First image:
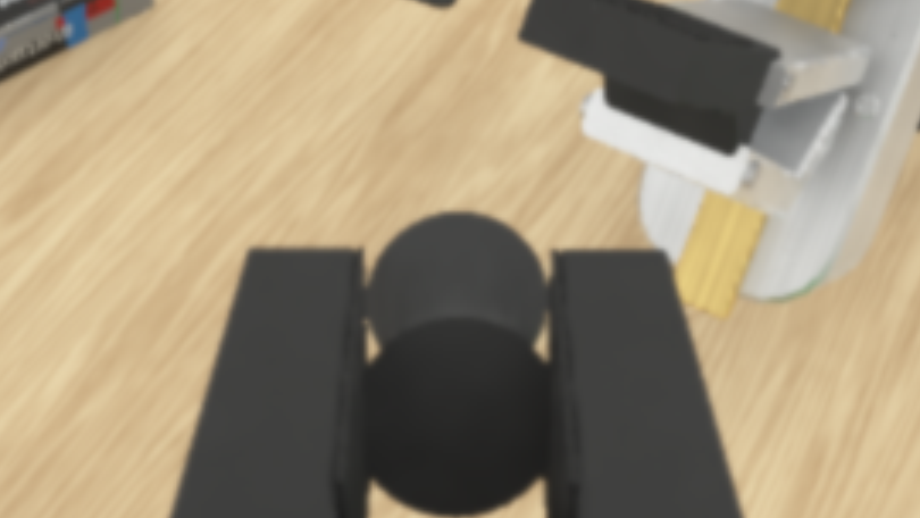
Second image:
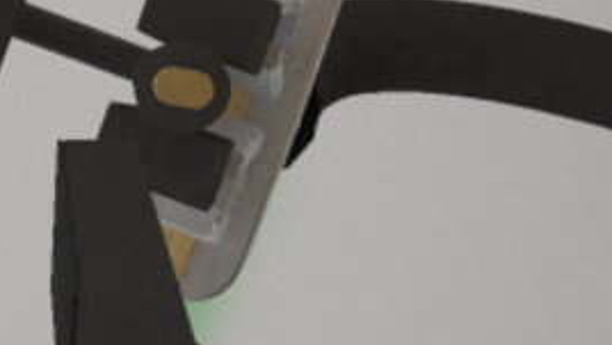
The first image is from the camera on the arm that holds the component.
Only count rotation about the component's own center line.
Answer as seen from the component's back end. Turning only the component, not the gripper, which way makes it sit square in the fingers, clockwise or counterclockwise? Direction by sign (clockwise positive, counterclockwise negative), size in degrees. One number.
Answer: -9.5

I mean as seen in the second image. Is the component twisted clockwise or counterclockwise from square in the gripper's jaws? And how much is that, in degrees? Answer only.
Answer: counterclockwise, 9.5 degrees
